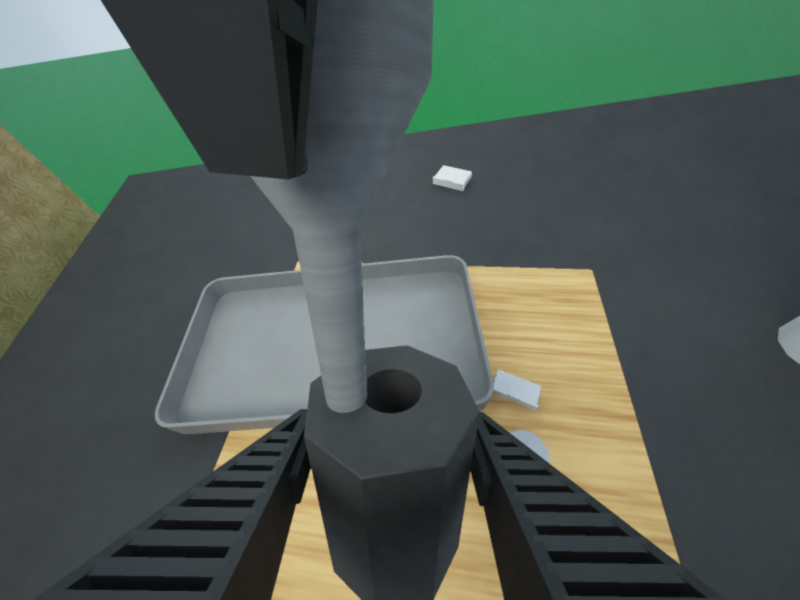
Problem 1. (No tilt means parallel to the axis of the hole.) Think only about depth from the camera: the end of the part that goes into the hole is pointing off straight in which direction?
Toward the camera
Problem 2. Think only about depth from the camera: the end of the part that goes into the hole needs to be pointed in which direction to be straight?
Away from the camera
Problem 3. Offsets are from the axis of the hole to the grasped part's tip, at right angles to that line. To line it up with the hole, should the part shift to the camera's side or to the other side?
the other side
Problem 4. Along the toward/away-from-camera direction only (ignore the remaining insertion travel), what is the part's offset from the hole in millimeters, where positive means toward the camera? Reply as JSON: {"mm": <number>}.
{"mm": 1.5}
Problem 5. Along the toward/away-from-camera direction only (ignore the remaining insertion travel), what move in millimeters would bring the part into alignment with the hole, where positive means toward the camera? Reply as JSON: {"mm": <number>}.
{"mm": -1.5}
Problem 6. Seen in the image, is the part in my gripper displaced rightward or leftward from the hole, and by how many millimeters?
Leftward, 11.9 mm
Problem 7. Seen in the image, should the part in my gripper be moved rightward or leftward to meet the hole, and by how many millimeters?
Rightward, 11.9 mm
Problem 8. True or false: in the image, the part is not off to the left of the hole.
False
